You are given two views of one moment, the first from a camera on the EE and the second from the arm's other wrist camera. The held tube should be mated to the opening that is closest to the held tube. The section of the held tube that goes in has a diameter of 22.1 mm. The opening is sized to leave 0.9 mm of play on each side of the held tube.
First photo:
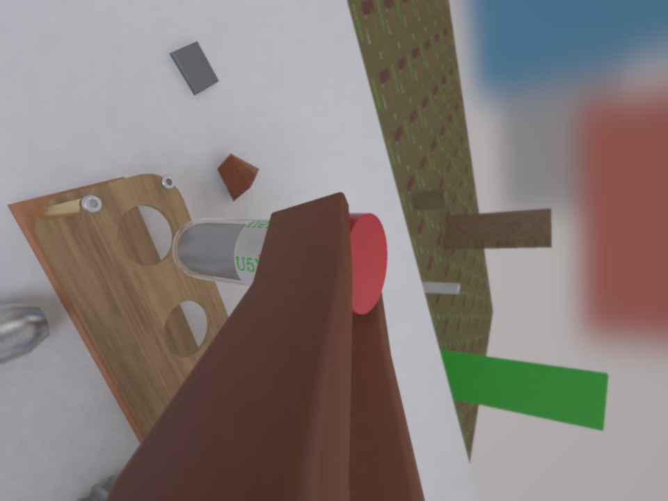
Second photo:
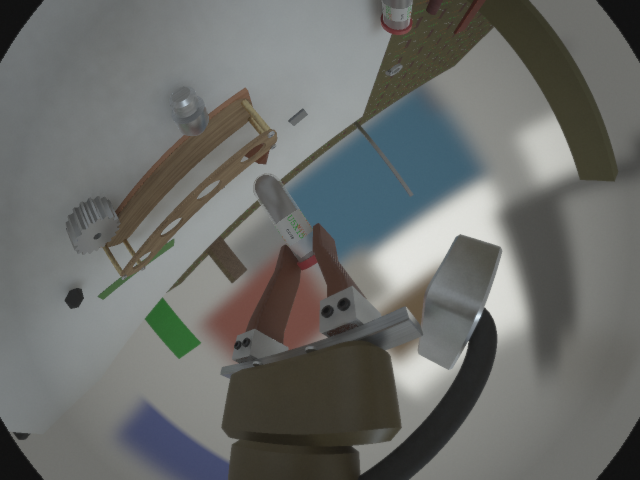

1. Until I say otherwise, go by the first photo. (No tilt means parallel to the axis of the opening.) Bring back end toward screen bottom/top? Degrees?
Toward screen top, 6°
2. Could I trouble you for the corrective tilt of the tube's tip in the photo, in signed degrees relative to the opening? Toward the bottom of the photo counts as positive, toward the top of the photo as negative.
+6°
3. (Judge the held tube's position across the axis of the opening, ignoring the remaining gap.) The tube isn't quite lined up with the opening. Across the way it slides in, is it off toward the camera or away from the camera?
away
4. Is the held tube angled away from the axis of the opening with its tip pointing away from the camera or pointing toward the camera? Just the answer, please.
away
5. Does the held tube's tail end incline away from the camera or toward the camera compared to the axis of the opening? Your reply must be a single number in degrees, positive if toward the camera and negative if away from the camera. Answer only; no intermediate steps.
3
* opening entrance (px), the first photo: [148, 235]
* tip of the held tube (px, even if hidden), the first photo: [186, 247]
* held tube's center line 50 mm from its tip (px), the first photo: [292, 256]
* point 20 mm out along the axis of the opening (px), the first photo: [182, 231]
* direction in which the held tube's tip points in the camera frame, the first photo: [-0.85, -0.06, 0.52]
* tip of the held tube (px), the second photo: [259, 176]
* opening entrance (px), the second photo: [253, 153]
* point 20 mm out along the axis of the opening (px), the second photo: [269, 173]
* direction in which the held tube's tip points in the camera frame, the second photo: [-0.55, -0.83, -0.11]
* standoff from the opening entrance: 17 mm
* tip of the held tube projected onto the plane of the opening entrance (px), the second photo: [246, 159]
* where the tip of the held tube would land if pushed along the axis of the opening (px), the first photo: [158, 249]
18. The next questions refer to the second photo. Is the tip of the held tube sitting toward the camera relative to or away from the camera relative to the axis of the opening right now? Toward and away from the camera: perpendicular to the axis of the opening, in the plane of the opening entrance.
away
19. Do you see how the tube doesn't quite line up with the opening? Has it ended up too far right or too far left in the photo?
It's ended up too far left.
